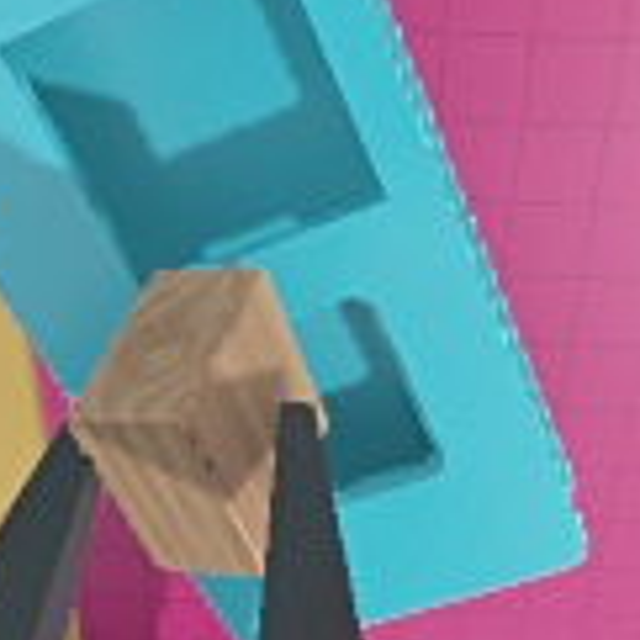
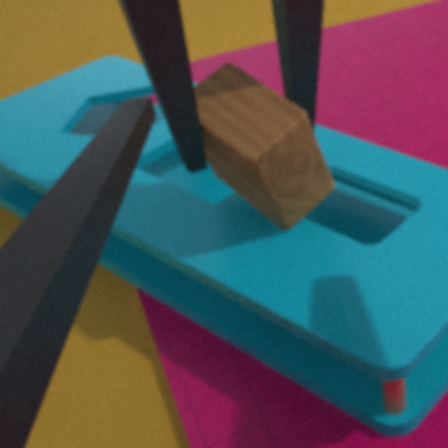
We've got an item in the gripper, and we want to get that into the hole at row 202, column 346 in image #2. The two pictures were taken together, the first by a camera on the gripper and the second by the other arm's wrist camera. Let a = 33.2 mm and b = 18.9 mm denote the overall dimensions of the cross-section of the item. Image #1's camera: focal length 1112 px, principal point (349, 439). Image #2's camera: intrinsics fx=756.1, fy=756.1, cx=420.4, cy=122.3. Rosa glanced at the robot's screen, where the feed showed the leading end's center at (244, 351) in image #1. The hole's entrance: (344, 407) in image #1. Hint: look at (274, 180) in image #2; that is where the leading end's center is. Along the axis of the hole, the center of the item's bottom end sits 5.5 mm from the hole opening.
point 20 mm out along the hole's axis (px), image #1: (340, 482)
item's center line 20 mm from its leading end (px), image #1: (197, 446)
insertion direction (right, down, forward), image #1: [0.03, -0.59, 0.81]
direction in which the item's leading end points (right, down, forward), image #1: [0.28, -0.73, 0.62]
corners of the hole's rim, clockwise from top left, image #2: (275, 201), (325, 166), (420, 202), (372, 243)
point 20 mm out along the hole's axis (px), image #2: (339, 140)
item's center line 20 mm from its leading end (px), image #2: (251, 134)
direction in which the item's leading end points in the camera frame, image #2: [0.15, 0.65, 0.74]
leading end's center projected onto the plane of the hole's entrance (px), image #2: (277, 196)
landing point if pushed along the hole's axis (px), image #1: (248, 332)

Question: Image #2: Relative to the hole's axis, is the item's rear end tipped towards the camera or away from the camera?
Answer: towards

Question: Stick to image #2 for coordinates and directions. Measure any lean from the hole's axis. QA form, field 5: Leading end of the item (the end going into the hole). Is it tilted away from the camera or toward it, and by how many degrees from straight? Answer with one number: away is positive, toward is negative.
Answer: 17°

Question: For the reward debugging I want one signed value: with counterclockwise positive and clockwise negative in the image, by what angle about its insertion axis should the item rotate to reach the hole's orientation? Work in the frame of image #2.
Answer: 9°

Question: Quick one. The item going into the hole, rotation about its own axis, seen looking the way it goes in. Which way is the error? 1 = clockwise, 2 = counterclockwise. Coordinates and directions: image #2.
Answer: 1

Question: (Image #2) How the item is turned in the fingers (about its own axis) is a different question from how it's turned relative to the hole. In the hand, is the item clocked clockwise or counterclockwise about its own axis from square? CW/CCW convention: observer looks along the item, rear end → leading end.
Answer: counterclockwise

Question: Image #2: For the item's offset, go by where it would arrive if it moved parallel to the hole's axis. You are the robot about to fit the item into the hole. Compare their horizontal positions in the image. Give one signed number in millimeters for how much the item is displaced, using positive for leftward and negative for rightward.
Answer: +18.9 mm

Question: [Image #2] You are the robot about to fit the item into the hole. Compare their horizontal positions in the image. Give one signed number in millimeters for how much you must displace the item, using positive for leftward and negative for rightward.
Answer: -18.9 mm

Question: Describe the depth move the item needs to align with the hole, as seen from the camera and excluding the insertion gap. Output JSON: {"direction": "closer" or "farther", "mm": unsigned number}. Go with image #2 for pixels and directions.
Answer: {"direction": "closer", "mm": 8.3}

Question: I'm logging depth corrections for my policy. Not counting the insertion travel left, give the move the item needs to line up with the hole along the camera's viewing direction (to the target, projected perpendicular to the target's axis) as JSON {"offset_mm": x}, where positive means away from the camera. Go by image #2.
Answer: {"offset_mm": -8.3}

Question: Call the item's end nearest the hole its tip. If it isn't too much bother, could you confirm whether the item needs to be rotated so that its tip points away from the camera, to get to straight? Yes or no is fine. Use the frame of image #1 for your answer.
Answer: Yes
